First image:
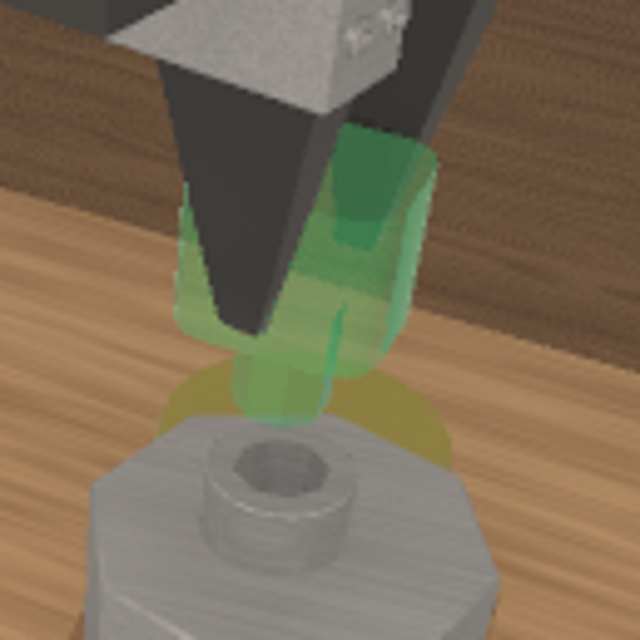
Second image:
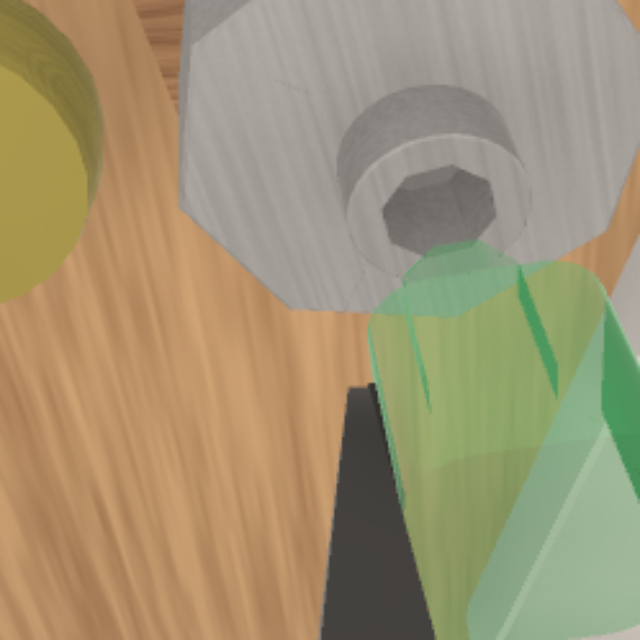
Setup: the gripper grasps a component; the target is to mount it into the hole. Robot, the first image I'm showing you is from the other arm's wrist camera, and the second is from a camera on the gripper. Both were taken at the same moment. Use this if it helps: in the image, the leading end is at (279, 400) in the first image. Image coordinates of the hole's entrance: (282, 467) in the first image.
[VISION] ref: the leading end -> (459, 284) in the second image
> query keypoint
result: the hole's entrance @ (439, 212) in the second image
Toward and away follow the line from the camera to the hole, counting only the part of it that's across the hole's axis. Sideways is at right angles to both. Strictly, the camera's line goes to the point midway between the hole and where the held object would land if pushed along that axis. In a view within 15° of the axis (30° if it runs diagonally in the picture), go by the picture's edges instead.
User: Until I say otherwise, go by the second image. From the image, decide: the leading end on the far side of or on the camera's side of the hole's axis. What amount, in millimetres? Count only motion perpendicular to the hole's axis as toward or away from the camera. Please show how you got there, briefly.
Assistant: The second image: leading end at (459, 284), hole at (439, 212)
The first image: leading end at (279, 400), hole at (282, 467)
Let g be the gap along the axis, d the offset away from the second image's camera, and s the offset to the right in the second image
s ≈ -0.2 mm
In the second image it looks 9.8 mm out along the axis: 0.63 g + 0.78 d = 9.8
In the first image it looks -2.0 mm across the axis (right is positive): -0.99 d - 0.11 s = -2.0
Solving: g = 13.0 mm, d = 2.0 mm
So: far side, 2.0 mm
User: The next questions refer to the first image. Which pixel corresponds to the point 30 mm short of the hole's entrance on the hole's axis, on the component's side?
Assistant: (304, 315)
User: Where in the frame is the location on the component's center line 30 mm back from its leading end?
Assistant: (301, 238)
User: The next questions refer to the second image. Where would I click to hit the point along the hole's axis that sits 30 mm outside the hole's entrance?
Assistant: (484, 363)
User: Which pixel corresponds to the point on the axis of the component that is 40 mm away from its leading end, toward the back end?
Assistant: (537, 531)
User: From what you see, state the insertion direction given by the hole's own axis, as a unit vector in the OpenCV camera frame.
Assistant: [0.00, -0.61, 0.79]
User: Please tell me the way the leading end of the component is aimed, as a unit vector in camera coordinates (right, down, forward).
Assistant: [-0.01, -0.61, 0.79]
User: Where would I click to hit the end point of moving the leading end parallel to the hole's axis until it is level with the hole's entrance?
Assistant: (441, 223)
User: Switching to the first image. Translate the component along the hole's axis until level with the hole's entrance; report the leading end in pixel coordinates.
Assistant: (270, 464)
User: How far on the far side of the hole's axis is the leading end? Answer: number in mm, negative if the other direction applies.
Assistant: +0.4
